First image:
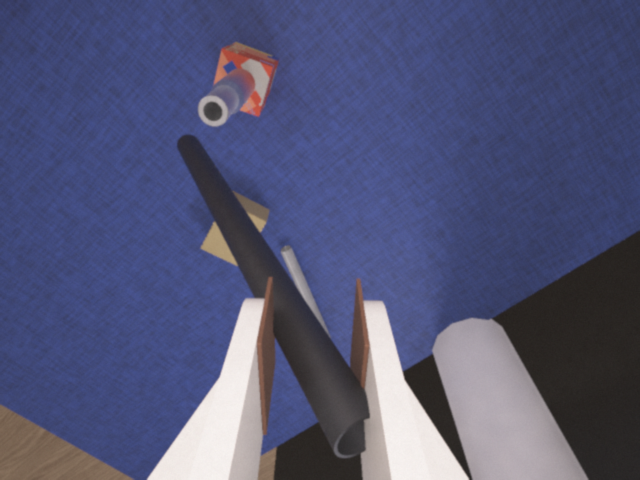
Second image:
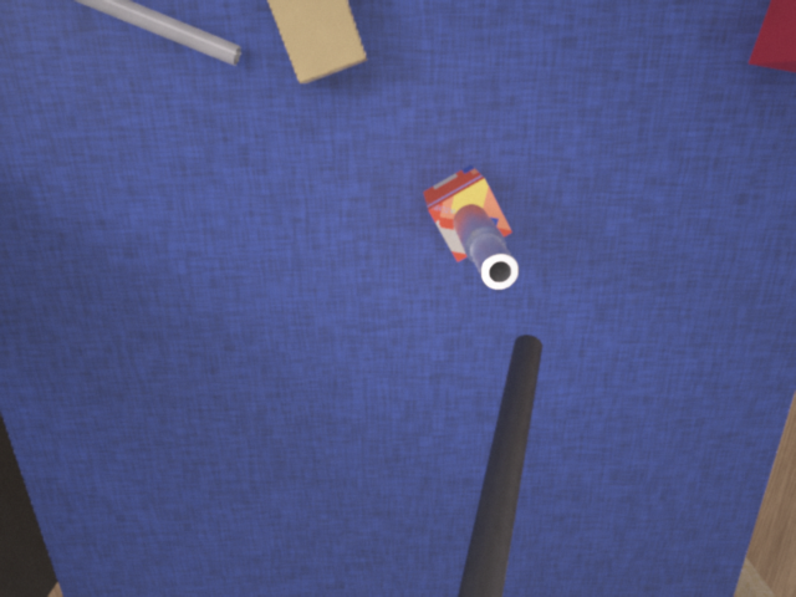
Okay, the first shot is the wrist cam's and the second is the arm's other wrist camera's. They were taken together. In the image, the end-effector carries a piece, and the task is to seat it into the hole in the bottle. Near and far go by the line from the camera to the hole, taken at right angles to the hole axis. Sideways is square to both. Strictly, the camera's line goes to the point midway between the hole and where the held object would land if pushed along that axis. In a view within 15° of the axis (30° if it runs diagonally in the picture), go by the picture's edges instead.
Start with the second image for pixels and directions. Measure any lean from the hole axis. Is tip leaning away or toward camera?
toward

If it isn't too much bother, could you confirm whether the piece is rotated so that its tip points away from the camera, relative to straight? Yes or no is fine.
No

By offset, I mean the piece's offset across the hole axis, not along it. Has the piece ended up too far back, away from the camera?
Yes

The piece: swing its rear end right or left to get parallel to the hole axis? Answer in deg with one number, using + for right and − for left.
+25

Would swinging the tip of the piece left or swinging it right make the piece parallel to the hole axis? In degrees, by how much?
Left, 25 degrees
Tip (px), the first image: (188, 145)
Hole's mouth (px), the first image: (212, 111)
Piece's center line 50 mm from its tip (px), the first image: (222, 202)
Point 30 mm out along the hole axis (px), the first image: (197, 126)
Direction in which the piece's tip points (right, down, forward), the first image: [-0.42, -0.48, 0.77]
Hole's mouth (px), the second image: (499, 272)
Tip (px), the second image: (528, 345)
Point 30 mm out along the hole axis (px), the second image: (516, 300)
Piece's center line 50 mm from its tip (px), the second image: (499, 492)
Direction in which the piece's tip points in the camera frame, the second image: [0.31, -0.60, 0.74]
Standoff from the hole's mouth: 0.0577 m
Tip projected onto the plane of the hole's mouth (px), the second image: (493, 279)
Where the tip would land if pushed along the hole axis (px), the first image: (220, 111)

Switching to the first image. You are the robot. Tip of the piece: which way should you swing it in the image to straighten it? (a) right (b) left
a

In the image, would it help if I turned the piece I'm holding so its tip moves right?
Yes
